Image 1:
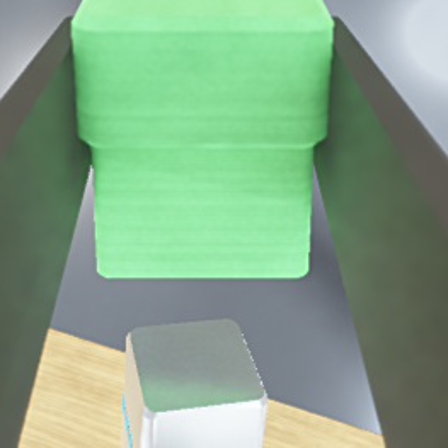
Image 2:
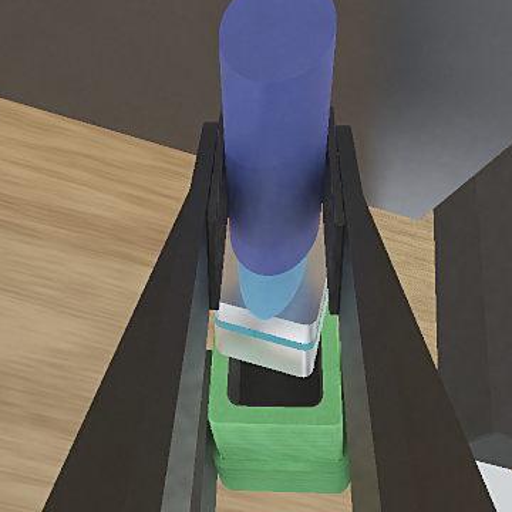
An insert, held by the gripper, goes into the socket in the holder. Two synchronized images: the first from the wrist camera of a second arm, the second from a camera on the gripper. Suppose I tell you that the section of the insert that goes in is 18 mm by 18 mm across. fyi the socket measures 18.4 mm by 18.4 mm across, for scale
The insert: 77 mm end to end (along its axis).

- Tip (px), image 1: (194, 361)
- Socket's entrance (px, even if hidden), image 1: (202, 221)
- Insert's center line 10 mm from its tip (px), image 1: (189, 416)
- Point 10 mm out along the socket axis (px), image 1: (202, 281)
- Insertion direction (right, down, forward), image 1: [0.00, -0.95, -0.31]
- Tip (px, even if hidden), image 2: (273, 321)
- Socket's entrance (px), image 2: (275, 357)
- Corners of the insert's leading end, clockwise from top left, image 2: (242, 270), (327, 292), (308, 378), (217, 352)
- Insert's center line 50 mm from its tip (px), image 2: (276, 157)
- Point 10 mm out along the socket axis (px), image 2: (271, 335)
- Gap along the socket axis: 21.7 mm
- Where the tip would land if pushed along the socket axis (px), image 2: (280, 371)
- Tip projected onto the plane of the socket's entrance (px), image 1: (194, 232)
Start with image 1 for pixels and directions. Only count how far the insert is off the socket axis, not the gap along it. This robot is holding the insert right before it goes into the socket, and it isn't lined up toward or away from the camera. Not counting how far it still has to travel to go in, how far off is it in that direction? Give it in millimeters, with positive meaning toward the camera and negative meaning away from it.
+2.9 mm
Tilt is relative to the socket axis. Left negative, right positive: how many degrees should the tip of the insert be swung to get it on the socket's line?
-4°
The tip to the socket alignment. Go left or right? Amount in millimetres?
Right, 1.2 mm
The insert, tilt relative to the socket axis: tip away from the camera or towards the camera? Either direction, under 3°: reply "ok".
ok
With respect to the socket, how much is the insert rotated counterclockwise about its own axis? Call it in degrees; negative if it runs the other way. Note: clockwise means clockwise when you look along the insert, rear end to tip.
-13
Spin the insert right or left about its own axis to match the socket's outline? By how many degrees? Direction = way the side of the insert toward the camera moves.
Left, 13°
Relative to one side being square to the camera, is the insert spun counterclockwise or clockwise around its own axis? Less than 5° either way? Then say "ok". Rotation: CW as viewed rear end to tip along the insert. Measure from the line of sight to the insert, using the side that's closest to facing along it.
Clockwise
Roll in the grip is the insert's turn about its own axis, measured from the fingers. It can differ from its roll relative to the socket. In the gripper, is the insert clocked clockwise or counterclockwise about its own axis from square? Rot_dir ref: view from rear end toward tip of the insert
Clockwise
